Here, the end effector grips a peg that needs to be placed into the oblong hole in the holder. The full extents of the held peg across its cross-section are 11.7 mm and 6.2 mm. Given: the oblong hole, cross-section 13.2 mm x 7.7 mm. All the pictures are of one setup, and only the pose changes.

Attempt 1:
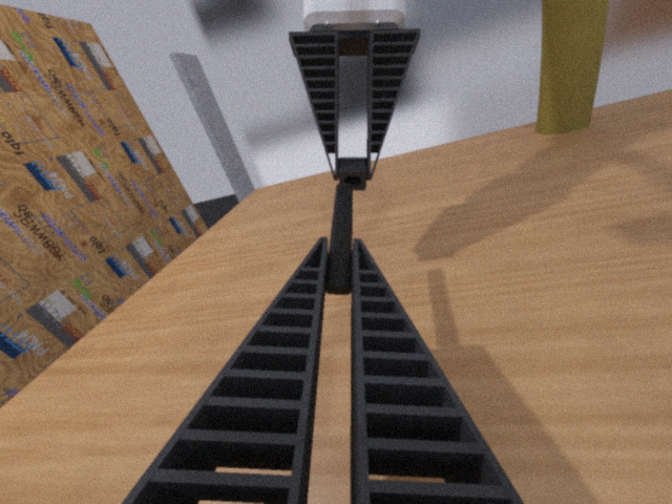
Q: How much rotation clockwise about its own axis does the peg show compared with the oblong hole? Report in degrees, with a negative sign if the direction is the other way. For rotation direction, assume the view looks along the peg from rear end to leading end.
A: 3
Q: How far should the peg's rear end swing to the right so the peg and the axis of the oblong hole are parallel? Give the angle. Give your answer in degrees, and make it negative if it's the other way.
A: 1
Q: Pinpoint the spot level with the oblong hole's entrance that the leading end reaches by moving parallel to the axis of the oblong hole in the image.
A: (344, 179)
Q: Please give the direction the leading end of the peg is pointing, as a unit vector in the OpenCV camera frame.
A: [0.05, -0.66, 0.75]

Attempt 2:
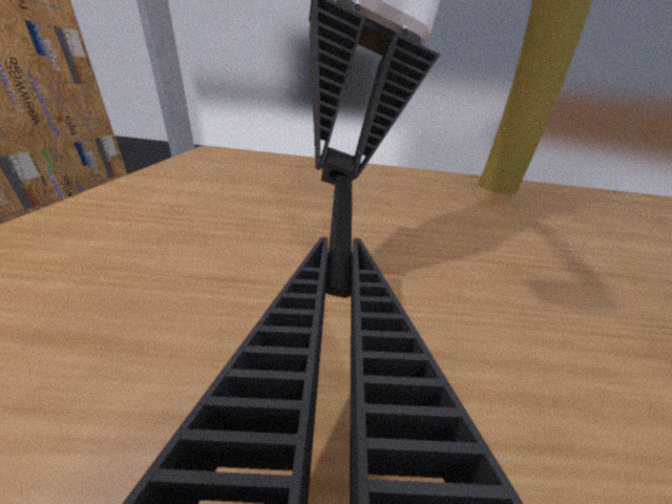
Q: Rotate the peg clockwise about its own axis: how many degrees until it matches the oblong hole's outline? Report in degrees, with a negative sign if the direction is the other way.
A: 2
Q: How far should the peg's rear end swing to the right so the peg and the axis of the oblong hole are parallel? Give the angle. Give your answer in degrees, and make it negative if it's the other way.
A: 2
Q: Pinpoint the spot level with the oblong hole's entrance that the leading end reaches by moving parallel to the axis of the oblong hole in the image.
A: (343, 177)
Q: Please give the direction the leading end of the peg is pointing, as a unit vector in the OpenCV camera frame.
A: [0.04, -0.71, 0.70]

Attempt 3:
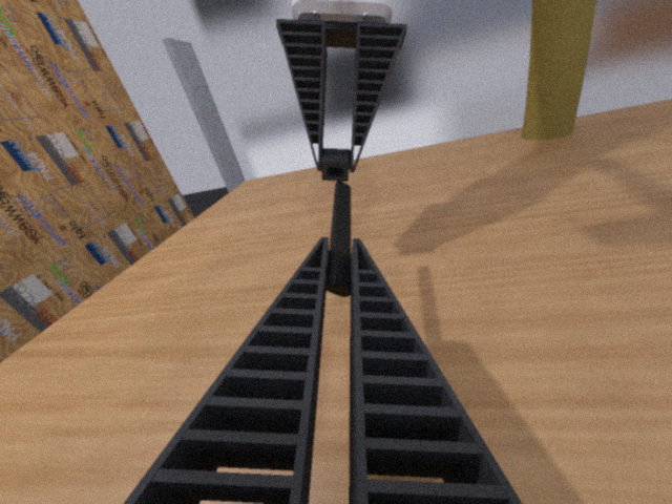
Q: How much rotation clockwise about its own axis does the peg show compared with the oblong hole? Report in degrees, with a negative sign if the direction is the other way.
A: 29
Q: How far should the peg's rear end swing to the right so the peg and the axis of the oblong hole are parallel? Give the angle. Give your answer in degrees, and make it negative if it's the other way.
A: 0
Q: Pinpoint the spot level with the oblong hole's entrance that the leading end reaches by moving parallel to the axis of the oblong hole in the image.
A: (343, 175)
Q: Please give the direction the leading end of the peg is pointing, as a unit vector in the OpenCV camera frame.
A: [0.03, -0.66, 0.75]

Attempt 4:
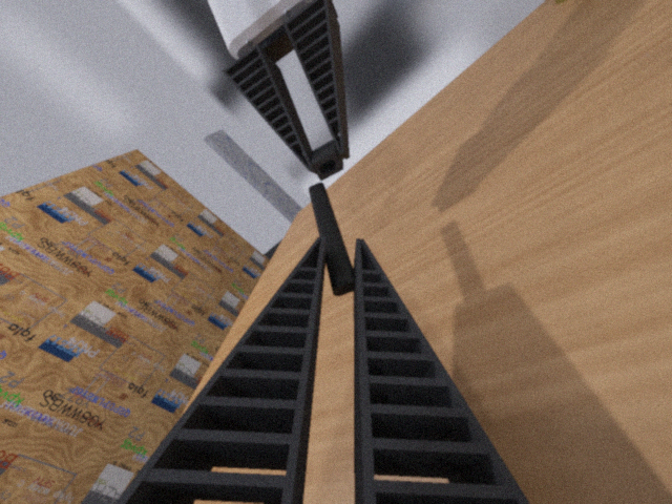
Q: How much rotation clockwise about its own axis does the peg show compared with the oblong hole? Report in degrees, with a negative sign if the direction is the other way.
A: 9
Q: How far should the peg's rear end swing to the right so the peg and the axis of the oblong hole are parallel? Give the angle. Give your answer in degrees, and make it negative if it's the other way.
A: -11
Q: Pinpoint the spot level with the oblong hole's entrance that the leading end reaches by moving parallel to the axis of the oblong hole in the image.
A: (317, 176)
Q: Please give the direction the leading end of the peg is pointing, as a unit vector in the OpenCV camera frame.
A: [-0.20, -0.65, 0.74]
